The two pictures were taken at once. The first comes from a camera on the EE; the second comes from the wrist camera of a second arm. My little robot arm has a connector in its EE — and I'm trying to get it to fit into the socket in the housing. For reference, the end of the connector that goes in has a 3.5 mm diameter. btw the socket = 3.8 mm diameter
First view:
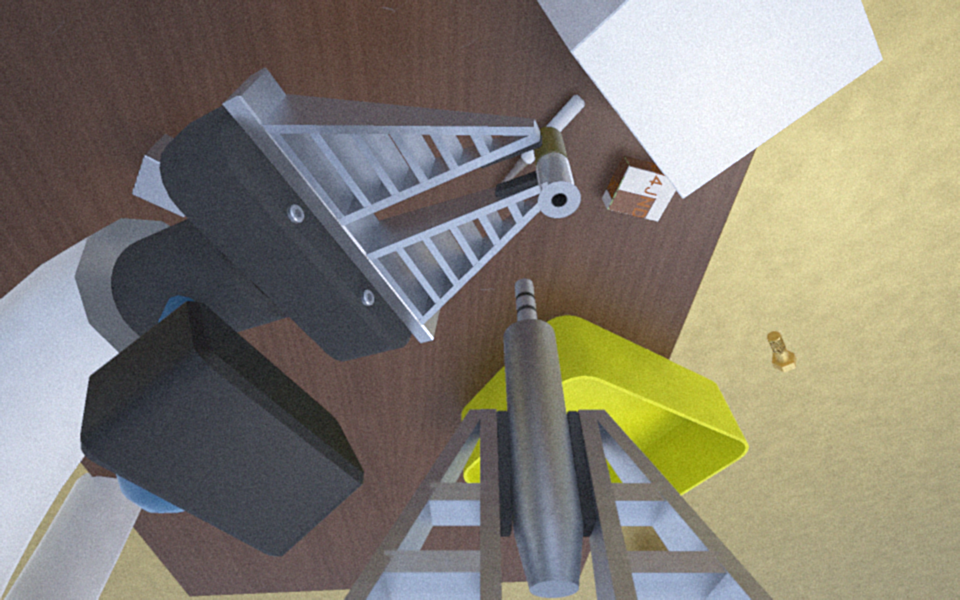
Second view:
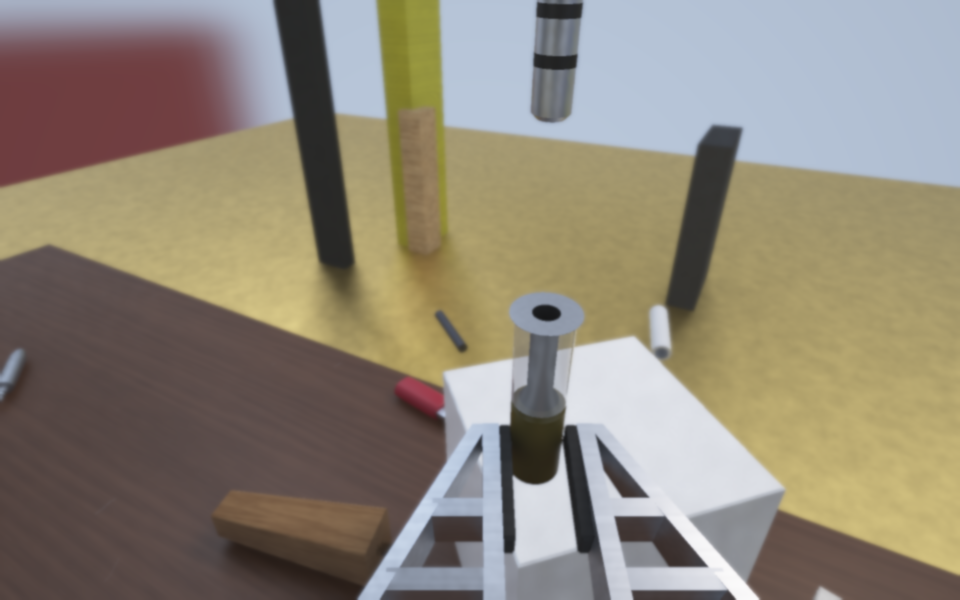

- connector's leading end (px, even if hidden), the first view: [523, 283]
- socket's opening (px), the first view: [559, 200]
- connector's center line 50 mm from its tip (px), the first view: [550, 551]
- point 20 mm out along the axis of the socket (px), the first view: [570, 253]
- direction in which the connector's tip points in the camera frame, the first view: [0.00, -0.68, 0.73]
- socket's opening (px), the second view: [546, 313]
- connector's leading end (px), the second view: [550, 118]
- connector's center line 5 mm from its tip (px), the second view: [555, 54]
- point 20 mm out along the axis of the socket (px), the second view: [559, 162]
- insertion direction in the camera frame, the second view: [0.00, 0.83, 0.56]
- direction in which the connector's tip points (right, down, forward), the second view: [-0.01, 0.83, 0.56]
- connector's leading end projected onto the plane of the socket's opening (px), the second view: [532, 361]
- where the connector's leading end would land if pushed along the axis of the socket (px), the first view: [516, 206]
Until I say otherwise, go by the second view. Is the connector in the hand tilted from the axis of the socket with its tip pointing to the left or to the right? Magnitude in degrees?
left, 0.4°
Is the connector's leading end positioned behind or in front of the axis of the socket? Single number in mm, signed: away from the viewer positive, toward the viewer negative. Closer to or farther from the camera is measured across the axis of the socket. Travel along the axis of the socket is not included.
-9.7
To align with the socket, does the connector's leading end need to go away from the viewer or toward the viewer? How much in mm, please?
away, 9.7 mm
